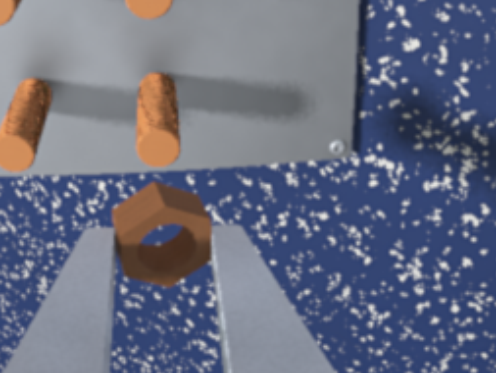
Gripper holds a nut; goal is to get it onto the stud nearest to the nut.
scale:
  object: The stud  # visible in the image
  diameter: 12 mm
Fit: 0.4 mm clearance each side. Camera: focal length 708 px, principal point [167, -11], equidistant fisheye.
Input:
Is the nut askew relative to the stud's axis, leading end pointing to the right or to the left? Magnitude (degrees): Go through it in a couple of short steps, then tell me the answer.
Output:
Leading end at [156, 221]
10 mm back along its center line: [167, 248]
If it were straight, that would be at [156, 249]
The difference has a component of 10.5 px to the right
At about 4.78 px/mm, that's 10.5 / 4.78 = 2.2 mm
Its tail end leans asin(2.2 / 10) = 13° that way, so its leading end points to the left
So: Left, 13°

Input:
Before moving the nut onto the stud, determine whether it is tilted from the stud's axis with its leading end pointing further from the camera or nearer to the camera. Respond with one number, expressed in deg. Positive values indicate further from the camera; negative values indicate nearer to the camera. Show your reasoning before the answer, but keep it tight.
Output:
Leading end at [156, 221]
10 mm back along its center line: [167, 248]
If it were straight, that would be at [156, 249]
The difference has a component of 0.1 px further from the camera
At about 3.72 px/mm, that's 0.1 / 3.72 = 0.0 mm
Its tail end leans asin(0.0 / 10) = 0° that way
So: 0

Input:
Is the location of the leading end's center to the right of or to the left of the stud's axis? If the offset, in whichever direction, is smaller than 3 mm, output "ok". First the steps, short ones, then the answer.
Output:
Leading end at [156, 221], stud at [158, 149]
Gap along the axis ≈ 33.2 mm
Pushed straight on, it lands at [155, 149]
Its miss has a component of 2.7 px to the left
Scale that way ≈ 3.81 px/mm
Offset = 2.7 / 3.81 = 0.7 mm
So: ok

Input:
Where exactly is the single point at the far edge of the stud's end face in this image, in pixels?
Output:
[158, 167]

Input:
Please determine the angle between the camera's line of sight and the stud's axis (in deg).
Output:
29°

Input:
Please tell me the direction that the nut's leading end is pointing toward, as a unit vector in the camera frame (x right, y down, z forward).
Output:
[-0.24, -0.28, 0.93]

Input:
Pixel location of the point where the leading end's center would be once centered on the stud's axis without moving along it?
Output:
[159, 221]
